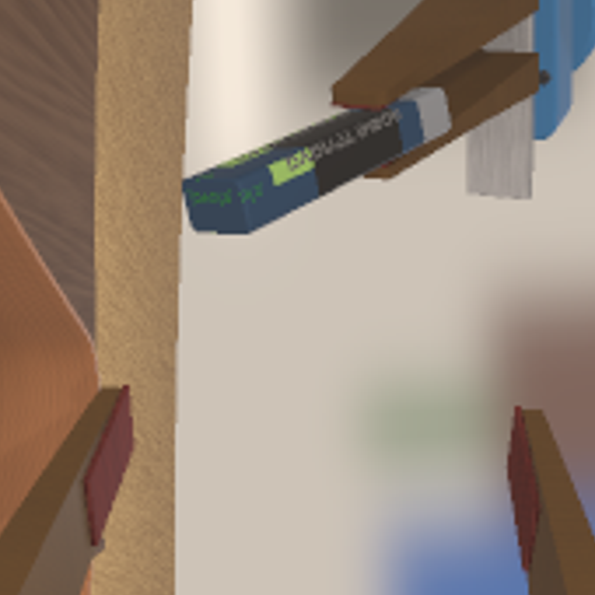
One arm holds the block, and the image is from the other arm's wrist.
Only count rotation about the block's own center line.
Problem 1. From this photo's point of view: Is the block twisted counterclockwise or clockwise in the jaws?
counterclockwise

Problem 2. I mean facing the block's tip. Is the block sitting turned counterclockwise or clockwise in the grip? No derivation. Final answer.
counterclockwise

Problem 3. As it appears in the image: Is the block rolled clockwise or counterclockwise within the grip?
counterclockwise
